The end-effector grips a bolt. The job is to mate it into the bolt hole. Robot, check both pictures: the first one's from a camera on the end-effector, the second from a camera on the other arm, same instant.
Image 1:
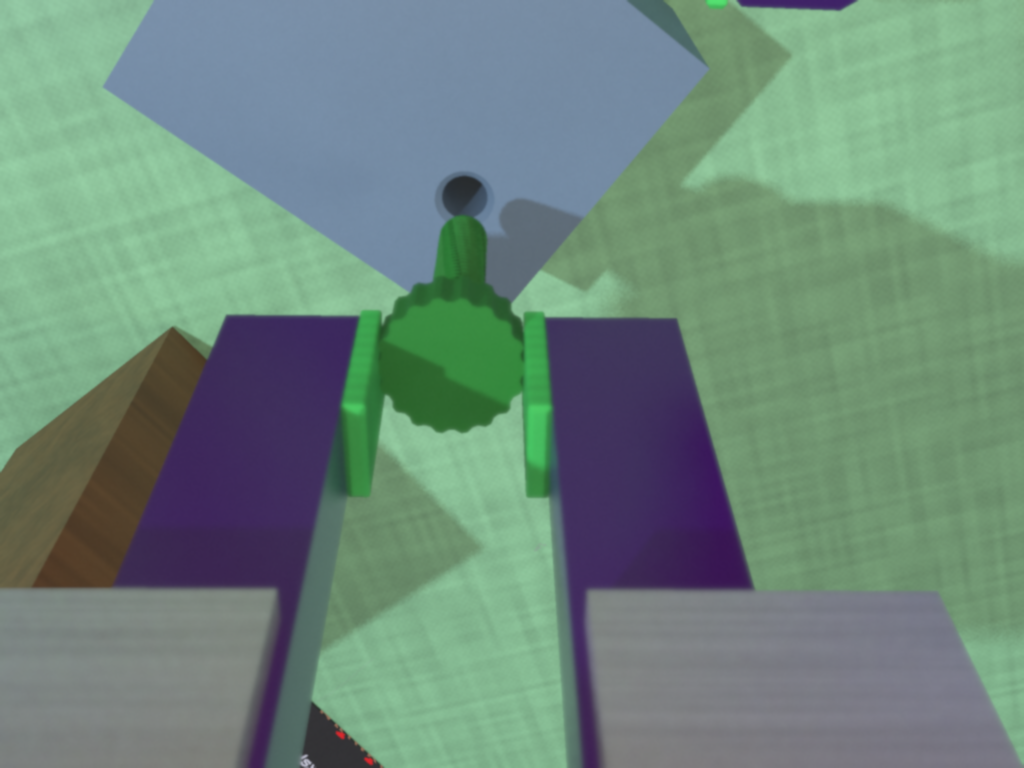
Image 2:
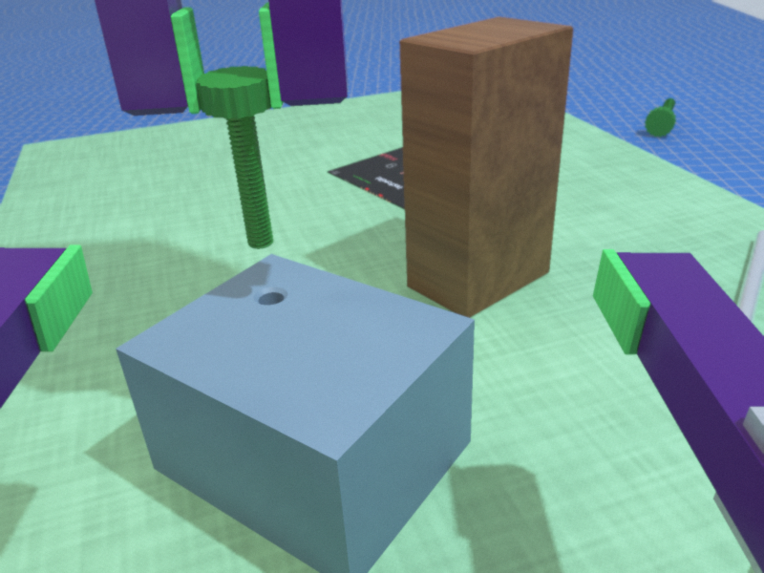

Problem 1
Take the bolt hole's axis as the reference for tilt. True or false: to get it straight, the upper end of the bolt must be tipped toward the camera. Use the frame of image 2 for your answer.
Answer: False
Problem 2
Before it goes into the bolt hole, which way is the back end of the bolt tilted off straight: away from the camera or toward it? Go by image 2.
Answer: The back end is tilted 3° toward the camera.
